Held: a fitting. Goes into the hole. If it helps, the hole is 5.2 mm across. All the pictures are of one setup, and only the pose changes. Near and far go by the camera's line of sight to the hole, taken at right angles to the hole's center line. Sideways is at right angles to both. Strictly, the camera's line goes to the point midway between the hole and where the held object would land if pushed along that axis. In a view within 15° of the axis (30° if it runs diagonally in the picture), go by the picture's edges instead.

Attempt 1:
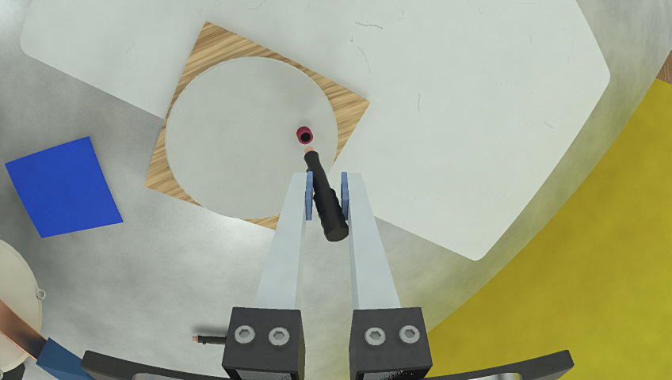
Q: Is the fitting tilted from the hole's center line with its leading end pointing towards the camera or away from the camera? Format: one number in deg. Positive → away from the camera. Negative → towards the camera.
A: -15.8
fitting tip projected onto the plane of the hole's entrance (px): [303, 137]
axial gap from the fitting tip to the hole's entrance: 15.4 mm

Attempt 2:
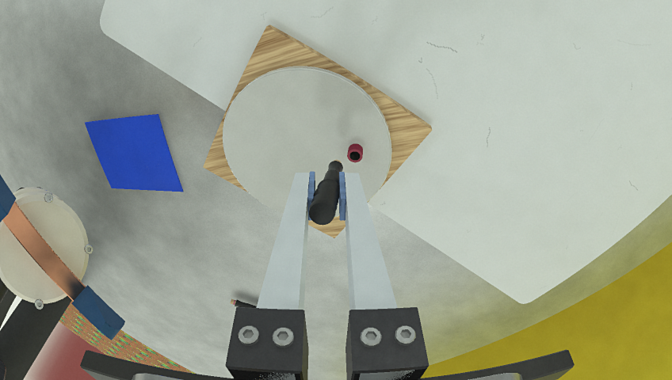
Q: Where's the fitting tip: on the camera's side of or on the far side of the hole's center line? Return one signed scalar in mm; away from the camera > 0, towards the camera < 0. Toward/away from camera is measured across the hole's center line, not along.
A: 1.3
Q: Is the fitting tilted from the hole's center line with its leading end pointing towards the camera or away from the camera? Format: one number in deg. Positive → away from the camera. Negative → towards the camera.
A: 10.9
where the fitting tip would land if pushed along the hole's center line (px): [338, 155]
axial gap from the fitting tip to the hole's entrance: 8.1 mm

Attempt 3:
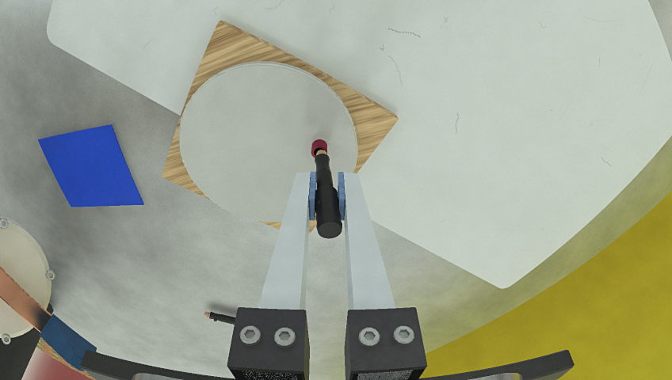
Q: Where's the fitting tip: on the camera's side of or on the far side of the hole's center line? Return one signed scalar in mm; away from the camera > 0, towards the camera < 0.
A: 0.5
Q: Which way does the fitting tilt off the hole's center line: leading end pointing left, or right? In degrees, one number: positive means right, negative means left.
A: -4.6
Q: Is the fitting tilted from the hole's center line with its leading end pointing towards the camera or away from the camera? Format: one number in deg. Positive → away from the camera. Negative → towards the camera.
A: -3.4
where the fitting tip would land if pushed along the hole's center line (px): [321, 153]
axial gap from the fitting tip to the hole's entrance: 0.4 mm

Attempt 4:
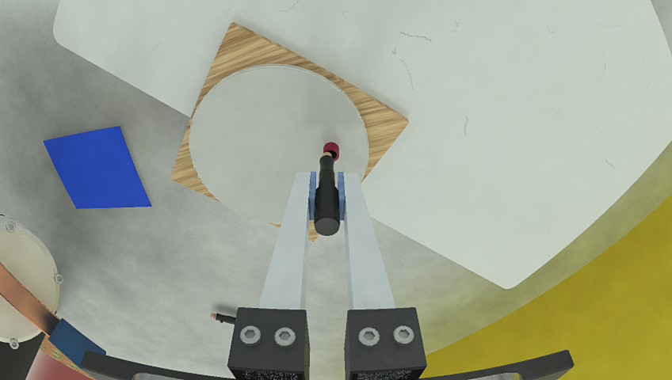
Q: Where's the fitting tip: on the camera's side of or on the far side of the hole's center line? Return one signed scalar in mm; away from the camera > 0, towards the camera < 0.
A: 0.4
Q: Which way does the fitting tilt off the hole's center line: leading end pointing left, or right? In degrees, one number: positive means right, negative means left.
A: -0.2
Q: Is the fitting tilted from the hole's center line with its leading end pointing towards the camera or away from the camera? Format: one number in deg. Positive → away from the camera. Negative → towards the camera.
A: 0.1
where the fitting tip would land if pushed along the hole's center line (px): [326, 155]
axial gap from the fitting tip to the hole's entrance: 0.2 mm

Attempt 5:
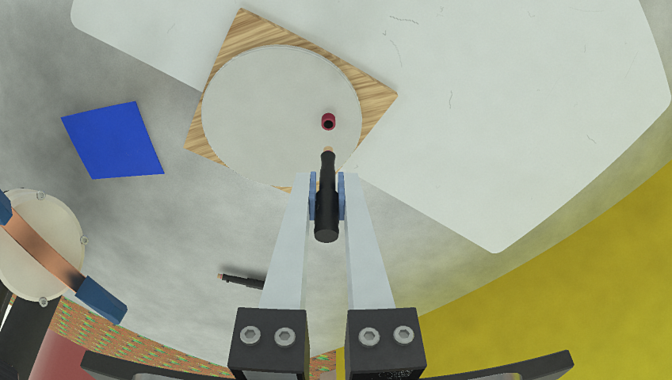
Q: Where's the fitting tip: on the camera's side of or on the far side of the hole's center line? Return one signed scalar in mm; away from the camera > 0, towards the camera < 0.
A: -2.1
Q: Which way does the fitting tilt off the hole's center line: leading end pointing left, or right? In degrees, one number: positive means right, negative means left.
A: 0.8
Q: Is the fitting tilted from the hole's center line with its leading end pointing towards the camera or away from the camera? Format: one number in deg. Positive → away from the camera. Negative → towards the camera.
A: -4.9
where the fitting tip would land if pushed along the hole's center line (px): [328, 121]
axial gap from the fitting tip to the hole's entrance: 26.5 mm

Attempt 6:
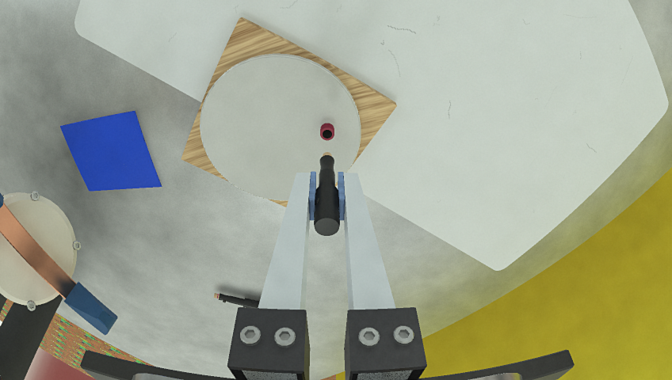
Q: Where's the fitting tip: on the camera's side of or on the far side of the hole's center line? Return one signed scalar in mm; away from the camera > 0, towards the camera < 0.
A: 0.0
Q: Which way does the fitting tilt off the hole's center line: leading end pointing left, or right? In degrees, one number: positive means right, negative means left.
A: 0.0
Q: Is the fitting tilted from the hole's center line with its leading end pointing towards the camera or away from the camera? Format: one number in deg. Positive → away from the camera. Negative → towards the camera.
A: 0.0
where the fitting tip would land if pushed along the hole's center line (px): [327, 134]
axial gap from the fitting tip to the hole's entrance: 22.7 mm

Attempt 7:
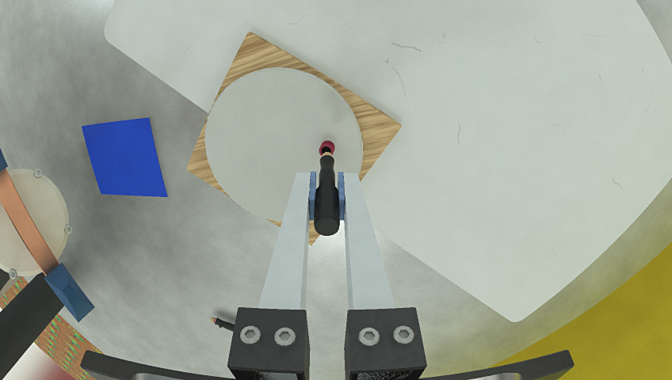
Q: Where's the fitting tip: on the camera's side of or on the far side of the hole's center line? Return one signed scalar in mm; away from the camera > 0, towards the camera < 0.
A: -3.6
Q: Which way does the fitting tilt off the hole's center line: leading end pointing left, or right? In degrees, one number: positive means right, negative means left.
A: -10.7
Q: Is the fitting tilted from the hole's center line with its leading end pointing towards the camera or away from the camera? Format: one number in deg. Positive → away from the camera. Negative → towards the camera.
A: -6.4
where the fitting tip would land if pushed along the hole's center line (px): [331, 145]
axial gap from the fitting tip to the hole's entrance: 14.4 mm

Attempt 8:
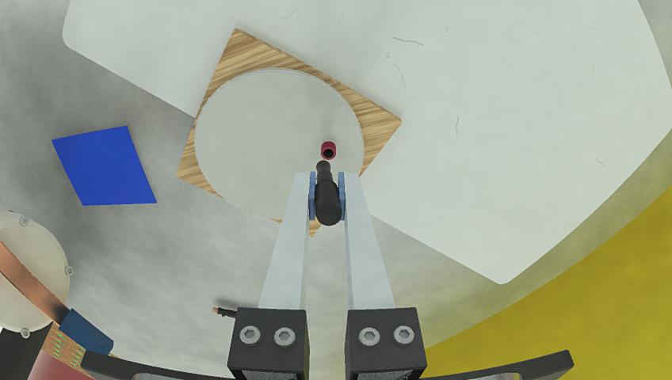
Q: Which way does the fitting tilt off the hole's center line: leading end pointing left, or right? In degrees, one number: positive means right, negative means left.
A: -3.2
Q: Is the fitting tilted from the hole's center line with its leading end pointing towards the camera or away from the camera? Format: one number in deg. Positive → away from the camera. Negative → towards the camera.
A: 10.9
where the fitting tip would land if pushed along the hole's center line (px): [323, 153]
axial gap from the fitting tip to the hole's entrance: 9.3 mm
